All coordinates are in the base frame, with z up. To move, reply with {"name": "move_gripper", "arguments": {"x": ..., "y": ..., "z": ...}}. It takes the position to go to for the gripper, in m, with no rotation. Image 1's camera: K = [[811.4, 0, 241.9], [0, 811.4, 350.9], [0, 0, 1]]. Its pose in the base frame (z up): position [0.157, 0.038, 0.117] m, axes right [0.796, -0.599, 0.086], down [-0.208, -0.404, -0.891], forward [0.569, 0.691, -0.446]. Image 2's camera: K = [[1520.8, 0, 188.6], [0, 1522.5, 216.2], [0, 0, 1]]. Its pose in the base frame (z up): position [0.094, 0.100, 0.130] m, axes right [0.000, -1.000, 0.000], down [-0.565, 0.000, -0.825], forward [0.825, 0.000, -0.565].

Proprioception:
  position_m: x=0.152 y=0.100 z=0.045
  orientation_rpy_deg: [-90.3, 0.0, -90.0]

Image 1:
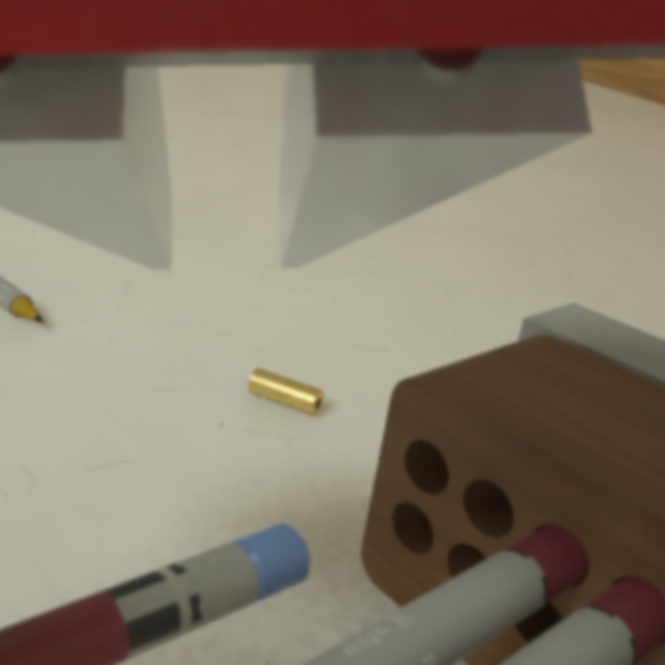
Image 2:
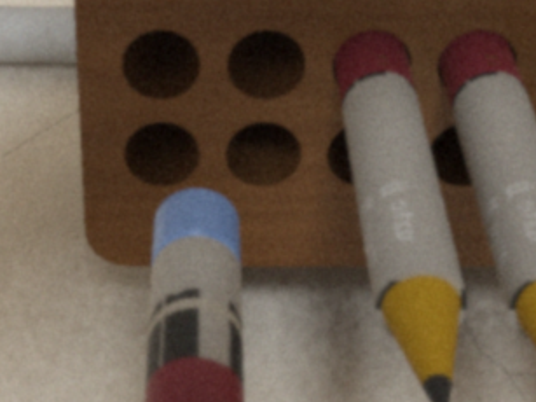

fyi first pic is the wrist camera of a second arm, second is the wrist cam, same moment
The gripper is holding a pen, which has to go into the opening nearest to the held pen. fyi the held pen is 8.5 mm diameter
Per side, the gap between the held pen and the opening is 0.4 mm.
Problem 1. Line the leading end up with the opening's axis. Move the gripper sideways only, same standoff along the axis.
{"name": "move_gripper", "arguments": {"x": 0.152, "y": 0.104, "z": 0.045}}
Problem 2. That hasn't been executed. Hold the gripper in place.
{"name": "move_gripper", "arguments": {"x": 0.152, "y": 0.100, "z": 0.045}}
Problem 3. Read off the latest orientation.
[-90.3, 0.0, -90.0]
